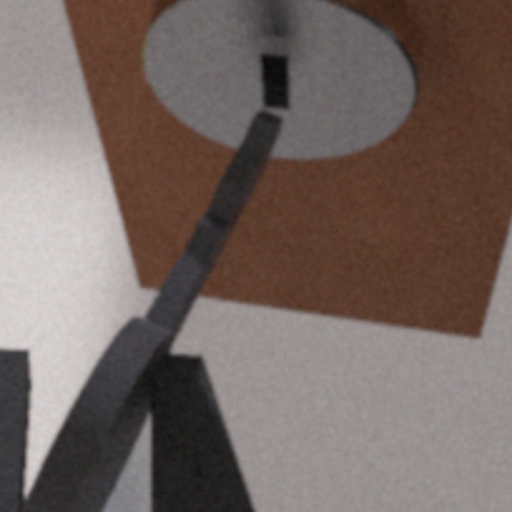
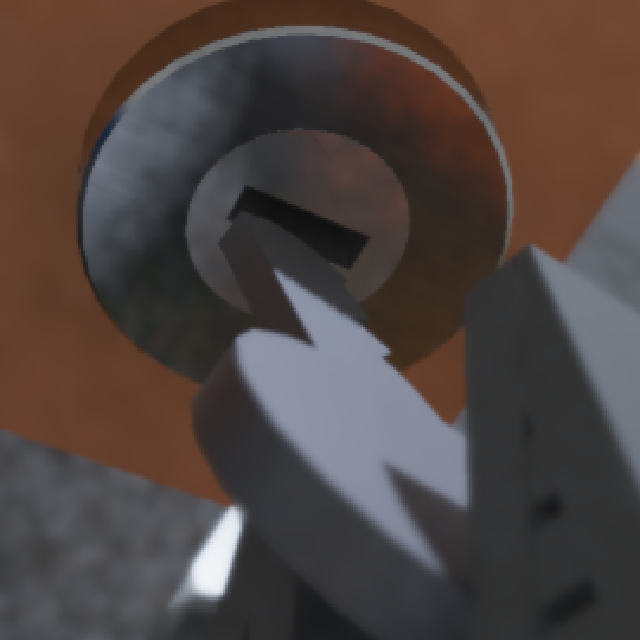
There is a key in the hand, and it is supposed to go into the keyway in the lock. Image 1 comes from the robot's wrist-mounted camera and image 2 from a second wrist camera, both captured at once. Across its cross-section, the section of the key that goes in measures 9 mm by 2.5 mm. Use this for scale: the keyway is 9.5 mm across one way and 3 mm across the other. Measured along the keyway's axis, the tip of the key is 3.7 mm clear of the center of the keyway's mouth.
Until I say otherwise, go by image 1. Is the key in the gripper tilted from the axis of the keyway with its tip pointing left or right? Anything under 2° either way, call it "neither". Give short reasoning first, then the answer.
Tip at [271, 120]
30 mm back along its center line: [143, 361]
If it were straight, that would be at [222, 386]
The difference has a component of 83.1 px left
At about 11.04 px/mm, that's 83.1 / 11.04 = 7.5 mm
Its tail end leans asin(7.5 / 30) = 14° that way, so its tip points right
So: Right
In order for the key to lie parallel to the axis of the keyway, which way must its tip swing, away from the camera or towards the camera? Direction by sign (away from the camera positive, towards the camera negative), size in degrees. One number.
2
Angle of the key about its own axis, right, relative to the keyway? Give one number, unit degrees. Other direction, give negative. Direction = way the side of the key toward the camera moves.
10
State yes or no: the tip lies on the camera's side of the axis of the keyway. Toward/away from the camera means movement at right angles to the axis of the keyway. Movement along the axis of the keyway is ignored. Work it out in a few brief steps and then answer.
Image 1: tip at [271, 120], keyway at [275, 82]
Image 2: tip at [277, 247], keyway at [298, 228]
Let g be the gap along the axis, d the offset away from image 1's camera, and s the offset to the right in image 1
s ≈ 0.3 mm
In image 1 it looks 4.0 mm out along the axis: 0.79 g + 0.61 d = 4.0
In image 2 it looks 1.1 mm out along the axis: 0.52 g - 0.58 d + 0.63 s = 1.1
Solving: g = 3.7 mm, d = 1.8 mm
So: No
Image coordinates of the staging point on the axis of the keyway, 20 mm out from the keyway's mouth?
[245, 244]
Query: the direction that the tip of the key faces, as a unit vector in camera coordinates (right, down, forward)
[0.48, -0.73, 0.49]
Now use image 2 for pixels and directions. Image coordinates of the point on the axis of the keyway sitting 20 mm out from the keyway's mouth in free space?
[324, 408]
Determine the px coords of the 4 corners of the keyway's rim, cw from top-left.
[245, 184], [370, 236], [349, 270], [225, 219]
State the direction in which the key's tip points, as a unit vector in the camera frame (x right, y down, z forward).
[-0.26, -0.30, 0.92]
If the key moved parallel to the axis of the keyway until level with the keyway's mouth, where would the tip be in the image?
[274, 218]
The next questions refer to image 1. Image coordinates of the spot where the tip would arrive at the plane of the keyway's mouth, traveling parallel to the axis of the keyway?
[276, 92]
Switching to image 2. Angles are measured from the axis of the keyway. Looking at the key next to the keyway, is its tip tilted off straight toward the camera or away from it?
Its tip is tilted off away from the camera.
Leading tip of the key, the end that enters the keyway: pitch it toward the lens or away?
Toward the lens
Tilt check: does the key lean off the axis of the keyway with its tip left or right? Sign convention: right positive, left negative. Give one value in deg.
-9
